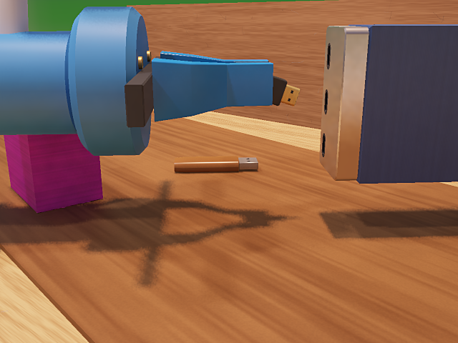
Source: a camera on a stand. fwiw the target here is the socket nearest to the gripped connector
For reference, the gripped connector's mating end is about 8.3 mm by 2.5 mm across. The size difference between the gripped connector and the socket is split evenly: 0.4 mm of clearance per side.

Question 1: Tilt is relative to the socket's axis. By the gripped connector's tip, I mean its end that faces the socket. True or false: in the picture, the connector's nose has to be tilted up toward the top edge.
True
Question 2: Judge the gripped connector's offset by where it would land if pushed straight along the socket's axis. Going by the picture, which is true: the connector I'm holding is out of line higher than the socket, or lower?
higher
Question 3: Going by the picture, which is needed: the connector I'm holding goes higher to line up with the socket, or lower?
lower
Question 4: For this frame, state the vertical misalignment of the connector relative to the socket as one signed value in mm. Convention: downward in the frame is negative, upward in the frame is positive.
+2.0 mm
